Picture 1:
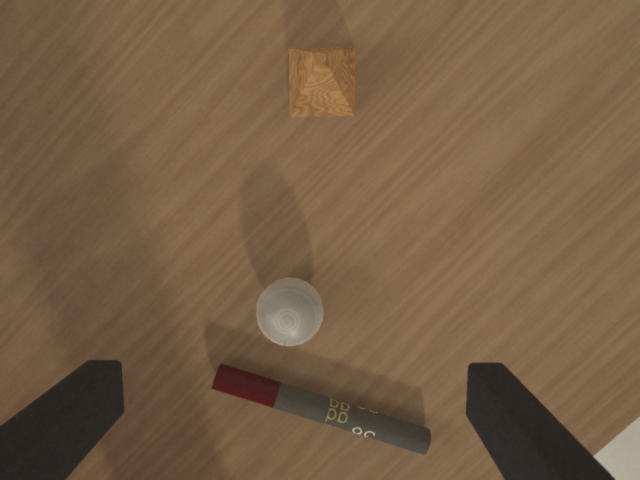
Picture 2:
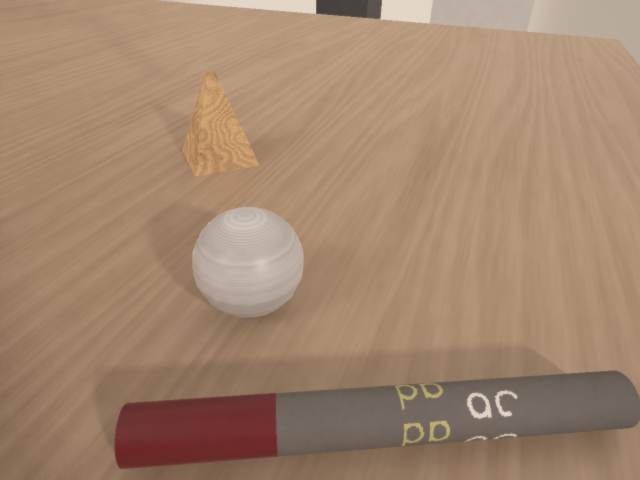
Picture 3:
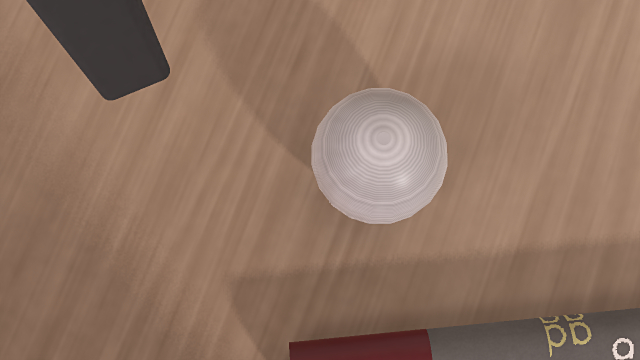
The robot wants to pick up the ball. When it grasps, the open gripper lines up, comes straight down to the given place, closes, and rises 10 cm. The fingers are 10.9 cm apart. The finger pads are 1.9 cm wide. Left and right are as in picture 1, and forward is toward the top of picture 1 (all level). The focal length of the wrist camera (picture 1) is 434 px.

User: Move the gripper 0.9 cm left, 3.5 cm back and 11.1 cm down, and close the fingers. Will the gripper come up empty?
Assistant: Yes

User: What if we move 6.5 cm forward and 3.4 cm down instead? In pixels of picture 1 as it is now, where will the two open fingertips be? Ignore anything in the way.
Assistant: (154, 182) and (445, 182)

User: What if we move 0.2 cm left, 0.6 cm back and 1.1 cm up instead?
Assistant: (99, 425) and (469, 428)

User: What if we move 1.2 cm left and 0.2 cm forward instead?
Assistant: (85, 381) and (428, 384)

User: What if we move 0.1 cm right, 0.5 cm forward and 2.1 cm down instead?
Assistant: (151, 347) and (451, 349)
